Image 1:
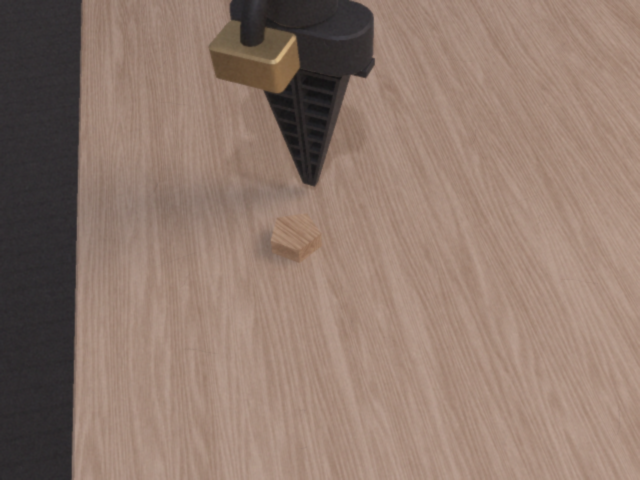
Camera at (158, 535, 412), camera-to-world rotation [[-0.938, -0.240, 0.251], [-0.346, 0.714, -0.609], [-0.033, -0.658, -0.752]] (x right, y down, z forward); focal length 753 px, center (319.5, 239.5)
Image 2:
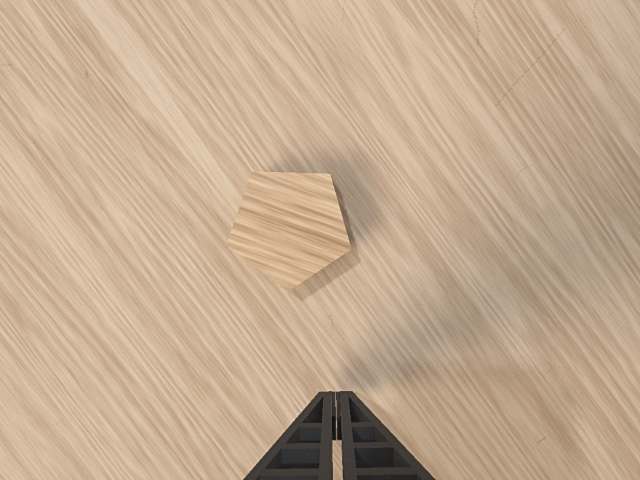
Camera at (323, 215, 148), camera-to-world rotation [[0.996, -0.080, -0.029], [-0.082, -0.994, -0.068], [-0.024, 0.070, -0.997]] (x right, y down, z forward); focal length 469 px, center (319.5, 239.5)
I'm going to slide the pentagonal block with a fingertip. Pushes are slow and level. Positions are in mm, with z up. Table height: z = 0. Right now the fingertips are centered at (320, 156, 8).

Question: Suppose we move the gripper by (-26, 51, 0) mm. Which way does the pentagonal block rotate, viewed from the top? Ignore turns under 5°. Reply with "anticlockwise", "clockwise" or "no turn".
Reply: clockwise

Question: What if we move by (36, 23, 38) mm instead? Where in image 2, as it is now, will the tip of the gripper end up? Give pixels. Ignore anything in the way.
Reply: (492, 359)

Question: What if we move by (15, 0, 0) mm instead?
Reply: (383, 398)
